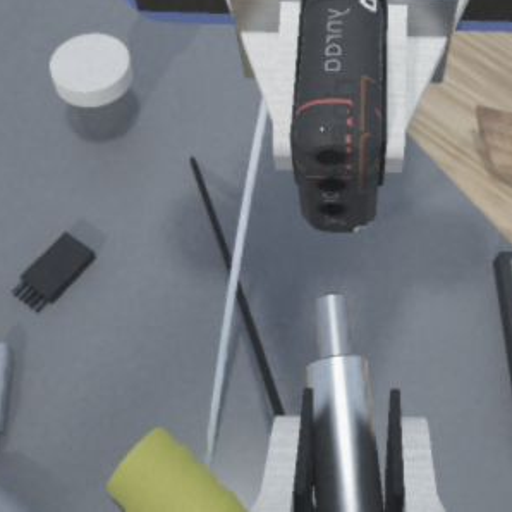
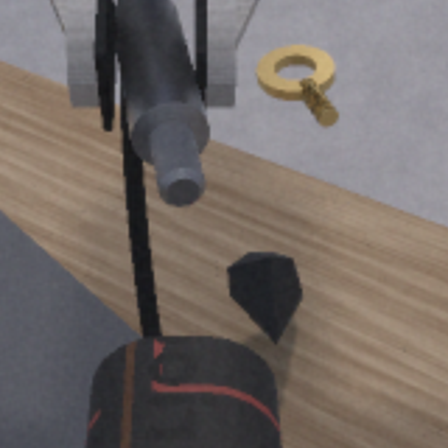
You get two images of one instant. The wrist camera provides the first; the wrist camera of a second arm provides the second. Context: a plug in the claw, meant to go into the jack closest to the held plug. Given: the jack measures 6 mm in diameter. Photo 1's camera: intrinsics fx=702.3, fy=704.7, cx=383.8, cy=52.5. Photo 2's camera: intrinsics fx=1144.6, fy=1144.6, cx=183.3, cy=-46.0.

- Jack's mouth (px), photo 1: [330, 157]
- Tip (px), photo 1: [330, 295]
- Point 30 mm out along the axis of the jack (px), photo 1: [321, 319]
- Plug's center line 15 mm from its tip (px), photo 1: [339, 392]
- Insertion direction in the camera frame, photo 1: [0.00, -0.80, 0.60]
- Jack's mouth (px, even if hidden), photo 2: [196, 374]
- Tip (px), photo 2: [183, 192]
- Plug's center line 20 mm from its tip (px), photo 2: [161, 94]
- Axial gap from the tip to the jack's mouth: 0.0263 m
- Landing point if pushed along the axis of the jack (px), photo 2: [183, 369]
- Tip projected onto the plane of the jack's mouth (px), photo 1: [336, 156]
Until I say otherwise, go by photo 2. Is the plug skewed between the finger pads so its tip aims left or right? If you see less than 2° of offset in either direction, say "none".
Right
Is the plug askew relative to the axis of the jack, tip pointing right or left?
Right
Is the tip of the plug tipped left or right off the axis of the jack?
Right
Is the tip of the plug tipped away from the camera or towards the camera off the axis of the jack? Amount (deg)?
0°
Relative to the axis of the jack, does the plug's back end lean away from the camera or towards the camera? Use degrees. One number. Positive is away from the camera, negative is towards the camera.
0
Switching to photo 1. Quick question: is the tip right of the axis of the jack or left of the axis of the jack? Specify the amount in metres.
Right, 0.0012 m
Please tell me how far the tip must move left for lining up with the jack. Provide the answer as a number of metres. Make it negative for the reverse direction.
+0.0012
